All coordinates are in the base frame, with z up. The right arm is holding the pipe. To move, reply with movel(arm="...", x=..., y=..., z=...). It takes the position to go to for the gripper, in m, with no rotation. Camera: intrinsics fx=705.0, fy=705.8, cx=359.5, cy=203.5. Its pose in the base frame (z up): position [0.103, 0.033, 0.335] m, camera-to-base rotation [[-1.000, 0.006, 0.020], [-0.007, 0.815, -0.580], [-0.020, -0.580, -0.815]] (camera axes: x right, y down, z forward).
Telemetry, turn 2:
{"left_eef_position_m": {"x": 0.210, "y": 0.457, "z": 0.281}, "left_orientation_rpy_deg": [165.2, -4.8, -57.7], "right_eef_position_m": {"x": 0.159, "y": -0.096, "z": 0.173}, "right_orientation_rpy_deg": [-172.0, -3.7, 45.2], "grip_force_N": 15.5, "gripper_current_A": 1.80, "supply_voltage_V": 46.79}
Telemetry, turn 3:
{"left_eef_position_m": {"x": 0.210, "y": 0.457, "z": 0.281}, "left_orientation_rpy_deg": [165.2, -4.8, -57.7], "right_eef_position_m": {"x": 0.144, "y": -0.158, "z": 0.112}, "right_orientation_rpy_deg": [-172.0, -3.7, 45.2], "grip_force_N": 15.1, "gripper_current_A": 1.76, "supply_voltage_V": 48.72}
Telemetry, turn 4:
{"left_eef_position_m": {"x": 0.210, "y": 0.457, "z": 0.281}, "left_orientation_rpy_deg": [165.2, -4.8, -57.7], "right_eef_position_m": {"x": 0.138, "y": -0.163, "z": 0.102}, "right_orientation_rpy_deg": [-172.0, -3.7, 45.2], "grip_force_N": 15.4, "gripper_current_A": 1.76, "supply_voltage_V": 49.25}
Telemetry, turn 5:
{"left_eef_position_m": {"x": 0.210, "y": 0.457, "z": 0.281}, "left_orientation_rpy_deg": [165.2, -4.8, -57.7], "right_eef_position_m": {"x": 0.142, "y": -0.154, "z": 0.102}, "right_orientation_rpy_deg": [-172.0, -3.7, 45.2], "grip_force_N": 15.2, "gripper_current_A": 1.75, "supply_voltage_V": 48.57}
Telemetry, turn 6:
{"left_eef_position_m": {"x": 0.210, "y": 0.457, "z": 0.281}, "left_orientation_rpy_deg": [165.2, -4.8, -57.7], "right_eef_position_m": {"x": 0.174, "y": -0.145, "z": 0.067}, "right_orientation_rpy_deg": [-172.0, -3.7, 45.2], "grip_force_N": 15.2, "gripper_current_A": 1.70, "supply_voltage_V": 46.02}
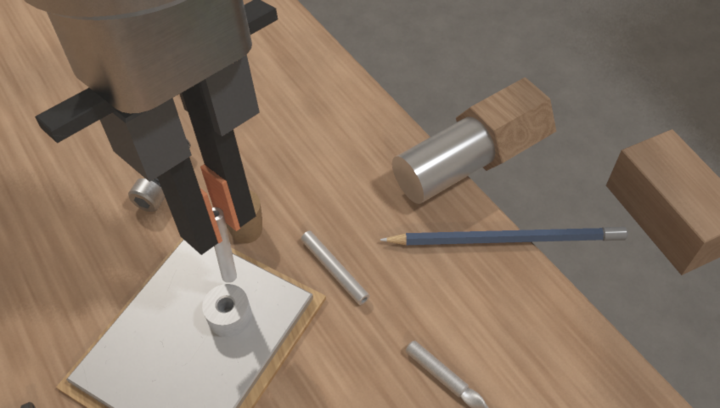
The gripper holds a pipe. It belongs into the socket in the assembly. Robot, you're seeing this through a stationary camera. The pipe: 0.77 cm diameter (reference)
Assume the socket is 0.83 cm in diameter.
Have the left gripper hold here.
movel(arm="left", x=0.210, y=0.457, z=0.281)
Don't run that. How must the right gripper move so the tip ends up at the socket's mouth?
movel(arm="right", x=0.175, y=-0.130, z=0.066)
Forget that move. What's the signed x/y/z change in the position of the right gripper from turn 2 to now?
{"x": 0.015, "y": -0.049, "z": -0.106}
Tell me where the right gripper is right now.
{"x": 0.174, "y": -0.145, "z": 0.067}
